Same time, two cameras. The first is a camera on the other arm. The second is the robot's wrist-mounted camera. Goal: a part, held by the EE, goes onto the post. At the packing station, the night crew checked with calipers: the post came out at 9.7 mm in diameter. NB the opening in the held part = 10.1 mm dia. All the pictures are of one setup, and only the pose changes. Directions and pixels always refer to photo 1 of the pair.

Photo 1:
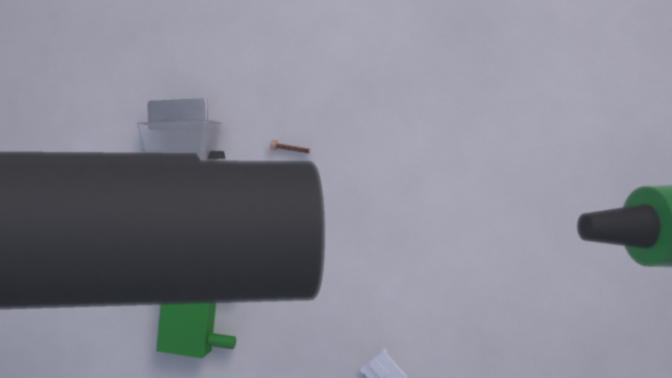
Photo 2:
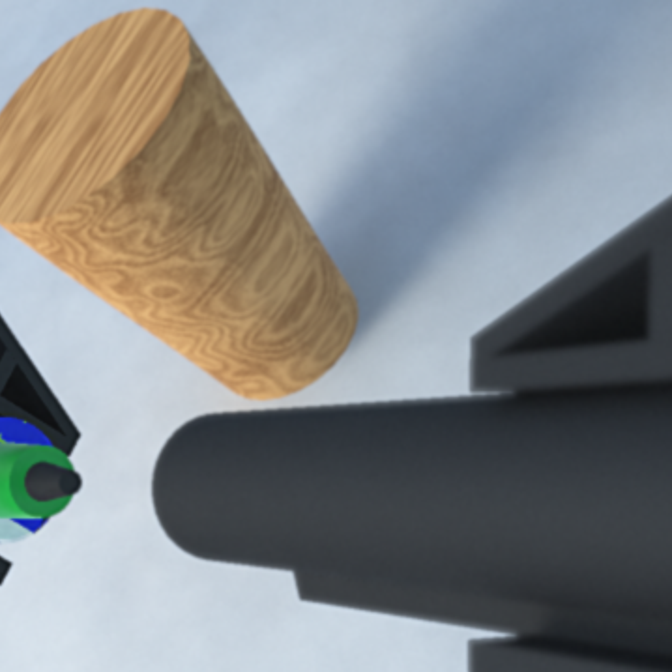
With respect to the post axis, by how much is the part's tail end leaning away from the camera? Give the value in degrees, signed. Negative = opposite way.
0

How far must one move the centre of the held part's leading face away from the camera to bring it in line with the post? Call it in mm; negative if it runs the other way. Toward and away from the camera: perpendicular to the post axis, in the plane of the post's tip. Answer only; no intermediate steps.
0.0

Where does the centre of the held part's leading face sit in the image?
[313, 230]

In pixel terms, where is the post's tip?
[584, 227]

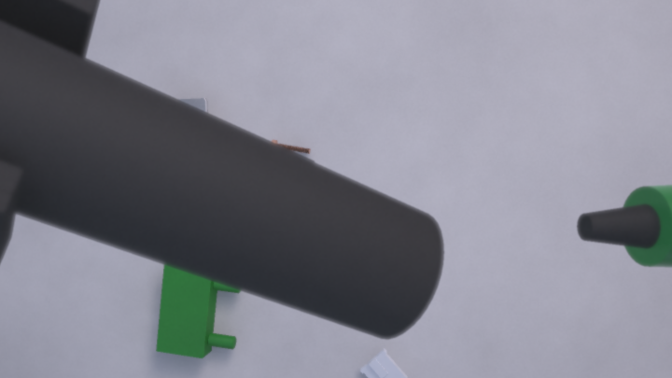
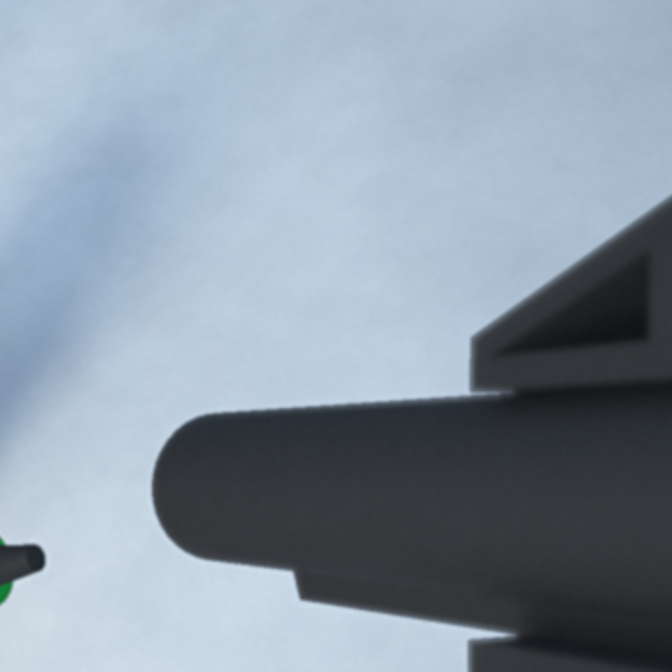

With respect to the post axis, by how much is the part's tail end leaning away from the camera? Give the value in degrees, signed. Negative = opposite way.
-17

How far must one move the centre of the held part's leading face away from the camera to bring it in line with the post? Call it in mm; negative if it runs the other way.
-1.5

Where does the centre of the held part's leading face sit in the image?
[402, 274]

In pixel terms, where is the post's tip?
[584, 227]

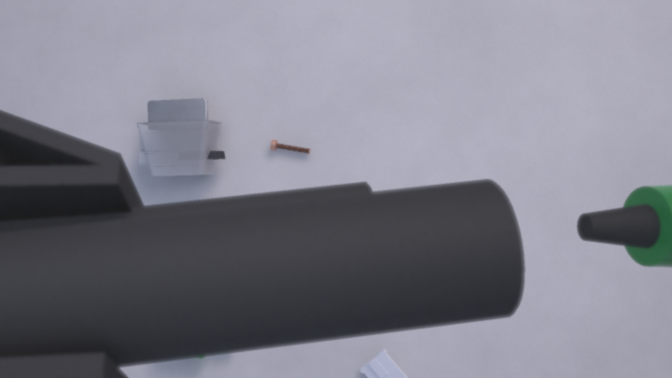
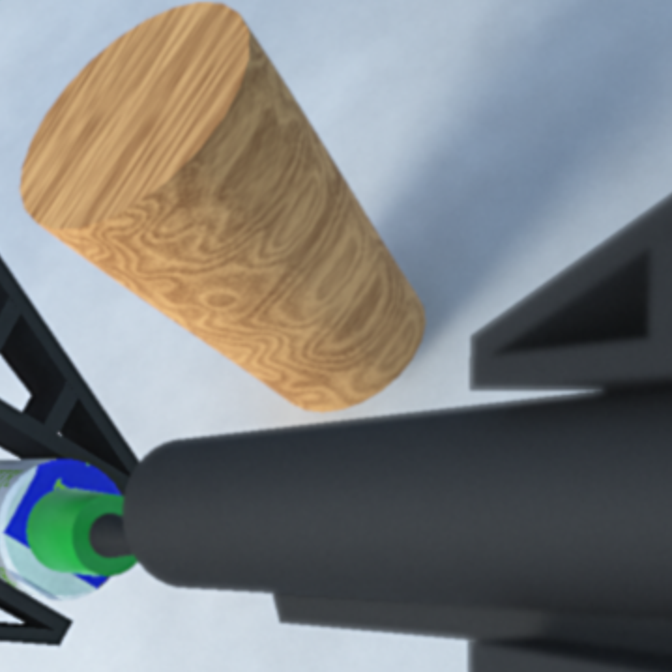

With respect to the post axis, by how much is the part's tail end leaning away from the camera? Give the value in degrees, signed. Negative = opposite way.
+5

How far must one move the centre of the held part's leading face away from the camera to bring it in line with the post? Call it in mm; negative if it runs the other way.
+3.0

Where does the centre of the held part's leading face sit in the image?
[497, 247]

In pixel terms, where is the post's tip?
[584, 227]

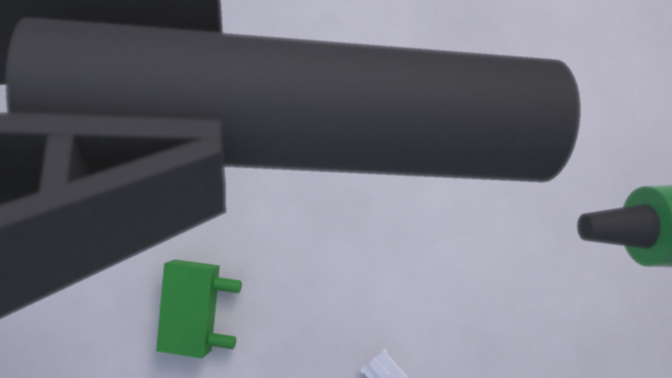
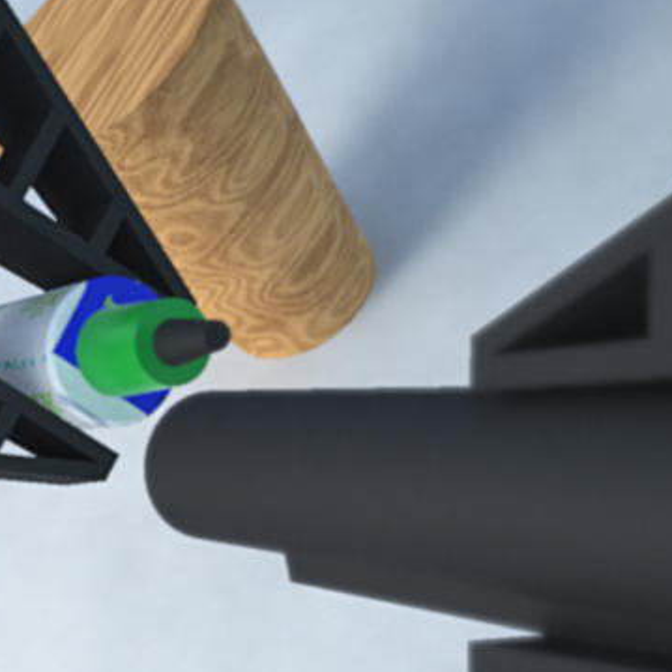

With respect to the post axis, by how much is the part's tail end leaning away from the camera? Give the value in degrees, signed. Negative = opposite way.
+1

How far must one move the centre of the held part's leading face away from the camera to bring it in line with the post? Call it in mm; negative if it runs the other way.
-4.4

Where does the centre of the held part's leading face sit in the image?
[548, 121]

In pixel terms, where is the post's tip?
[584, 227]

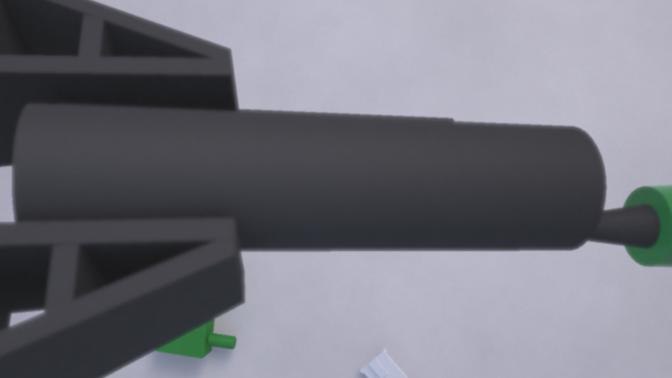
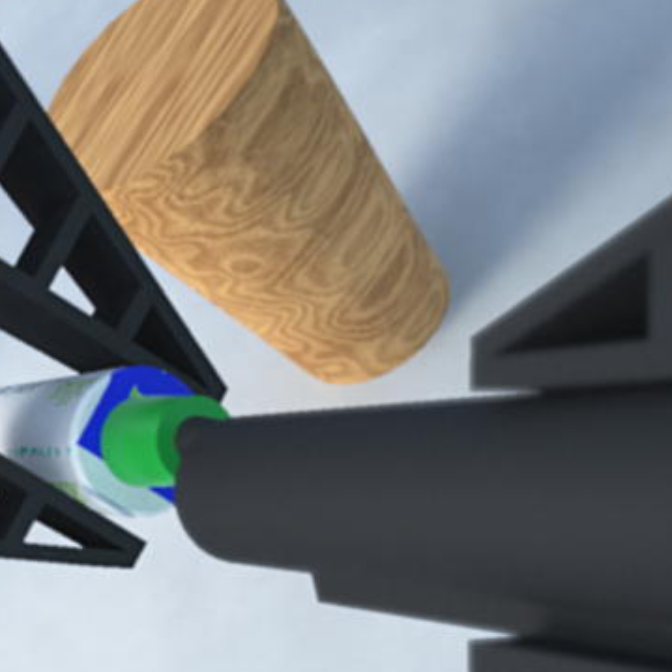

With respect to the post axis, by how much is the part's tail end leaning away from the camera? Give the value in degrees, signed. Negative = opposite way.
-2

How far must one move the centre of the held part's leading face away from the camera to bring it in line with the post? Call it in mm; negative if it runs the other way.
-2.3

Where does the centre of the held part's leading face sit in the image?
[568, 188]

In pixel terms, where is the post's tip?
[584, 227]
